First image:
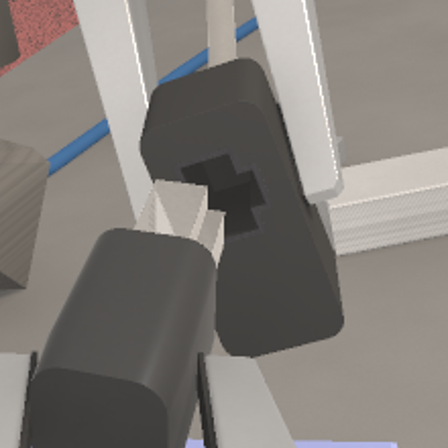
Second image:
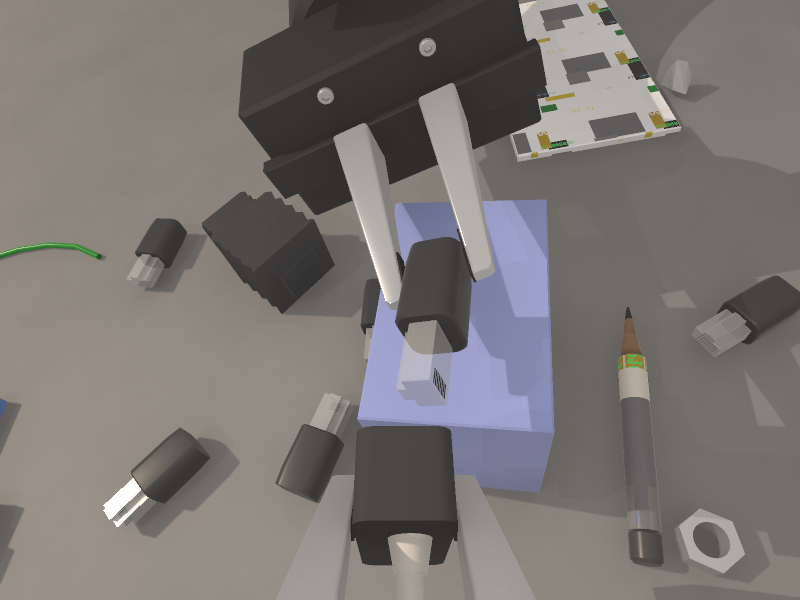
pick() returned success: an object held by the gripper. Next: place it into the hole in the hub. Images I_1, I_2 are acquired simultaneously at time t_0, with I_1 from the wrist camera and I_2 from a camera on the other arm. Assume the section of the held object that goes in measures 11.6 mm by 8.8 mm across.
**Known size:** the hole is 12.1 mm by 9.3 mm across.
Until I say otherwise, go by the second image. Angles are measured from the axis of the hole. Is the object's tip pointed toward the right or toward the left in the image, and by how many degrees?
Toward the left, 9°
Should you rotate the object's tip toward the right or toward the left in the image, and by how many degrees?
Toward the right, 9°
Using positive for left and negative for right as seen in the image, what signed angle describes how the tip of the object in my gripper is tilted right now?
9°
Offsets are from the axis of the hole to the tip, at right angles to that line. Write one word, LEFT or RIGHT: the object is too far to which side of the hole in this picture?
RIGHT
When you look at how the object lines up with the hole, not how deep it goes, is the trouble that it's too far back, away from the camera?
No
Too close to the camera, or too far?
Too close.
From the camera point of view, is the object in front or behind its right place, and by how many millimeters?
In front, 4 mm
